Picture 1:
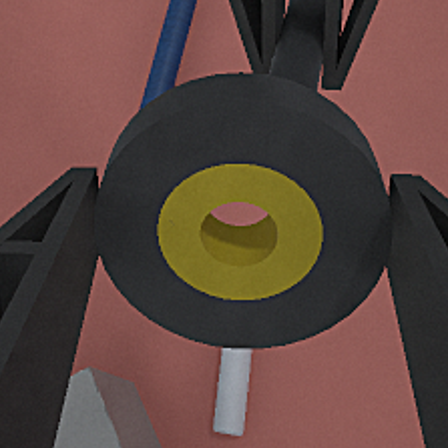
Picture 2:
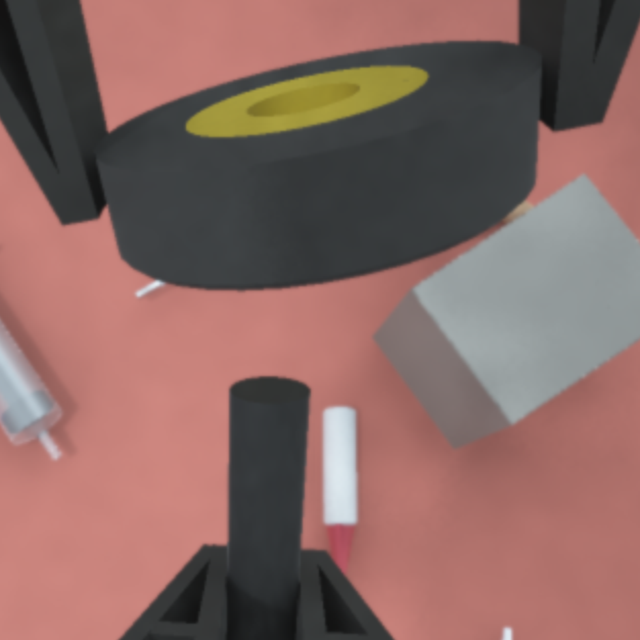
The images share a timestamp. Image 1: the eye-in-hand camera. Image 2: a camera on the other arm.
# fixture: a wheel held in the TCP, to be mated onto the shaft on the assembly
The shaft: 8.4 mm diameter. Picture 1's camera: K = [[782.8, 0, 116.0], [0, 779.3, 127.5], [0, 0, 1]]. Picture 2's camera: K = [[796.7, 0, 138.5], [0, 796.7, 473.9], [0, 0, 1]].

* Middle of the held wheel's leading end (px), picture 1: (239, 196)
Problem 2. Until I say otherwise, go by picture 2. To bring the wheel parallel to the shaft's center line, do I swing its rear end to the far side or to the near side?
Far side
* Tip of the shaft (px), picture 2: (269, 389)
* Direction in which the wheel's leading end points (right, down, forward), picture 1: [0.15, -0.44, 0.89]
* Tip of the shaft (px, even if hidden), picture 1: (281, 128)
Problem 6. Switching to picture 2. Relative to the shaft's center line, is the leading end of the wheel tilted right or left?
Right
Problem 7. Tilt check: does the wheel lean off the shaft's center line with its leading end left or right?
Right
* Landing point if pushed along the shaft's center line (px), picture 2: (303, 392)
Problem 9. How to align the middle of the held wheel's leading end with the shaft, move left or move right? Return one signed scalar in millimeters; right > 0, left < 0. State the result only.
-3.5
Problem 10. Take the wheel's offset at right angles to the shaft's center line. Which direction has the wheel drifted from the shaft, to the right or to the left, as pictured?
It has drifted to the right.
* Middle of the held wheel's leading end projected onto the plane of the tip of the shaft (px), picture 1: (259, 121)
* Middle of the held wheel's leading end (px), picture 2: (313, 209)
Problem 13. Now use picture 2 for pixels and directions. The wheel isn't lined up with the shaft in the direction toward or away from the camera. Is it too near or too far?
Too near
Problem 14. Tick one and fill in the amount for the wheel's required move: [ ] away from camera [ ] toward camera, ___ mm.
Away from camera, 0.7 mm
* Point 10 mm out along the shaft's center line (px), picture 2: (273, 294)
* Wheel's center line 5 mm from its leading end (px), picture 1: (239, 215)
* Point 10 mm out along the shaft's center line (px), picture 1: (272, 167)
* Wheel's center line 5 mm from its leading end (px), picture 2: (307, 154)
